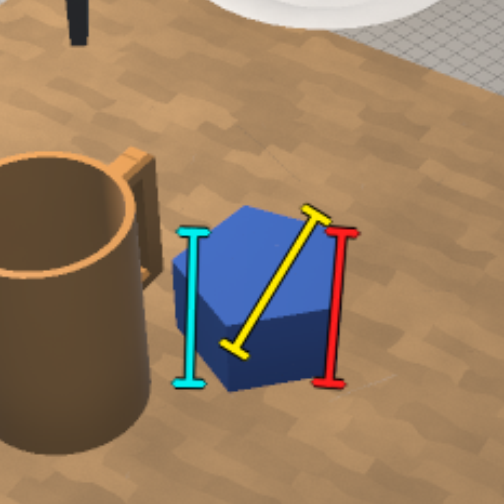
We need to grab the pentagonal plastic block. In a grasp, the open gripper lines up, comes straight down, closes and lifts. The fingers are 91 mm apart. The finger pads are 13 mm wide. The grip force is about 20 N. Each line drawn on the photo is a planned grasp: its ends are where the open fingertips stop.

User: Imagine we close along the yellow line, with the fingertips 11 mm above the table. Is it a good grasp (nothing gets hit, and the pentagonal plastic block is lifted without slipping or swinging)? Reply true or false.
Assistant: false
